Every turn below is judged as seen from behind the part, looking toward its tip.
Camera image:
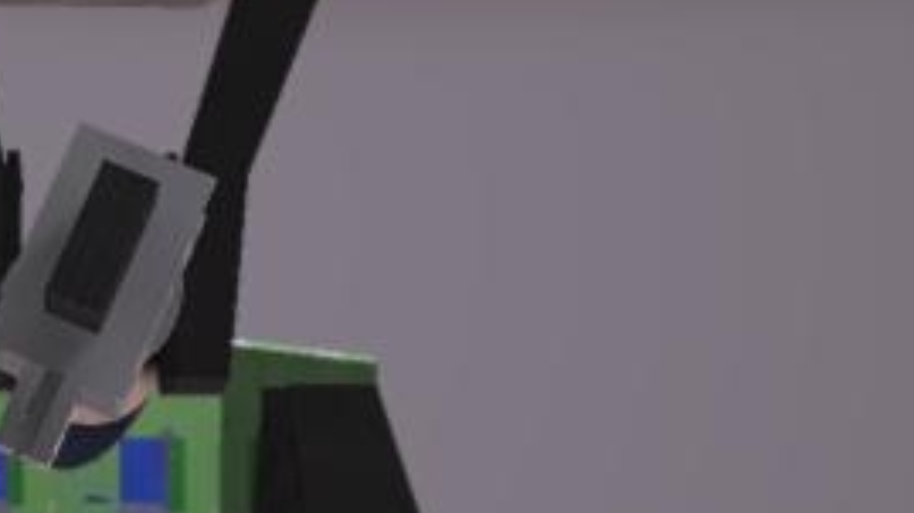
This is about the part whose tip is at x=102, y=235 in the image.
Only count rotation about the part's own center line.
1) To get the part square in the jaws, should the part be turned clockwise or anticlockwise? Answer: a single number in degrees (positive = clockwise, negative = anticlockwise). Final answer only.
22

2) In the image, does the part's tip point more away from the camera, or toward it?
toward
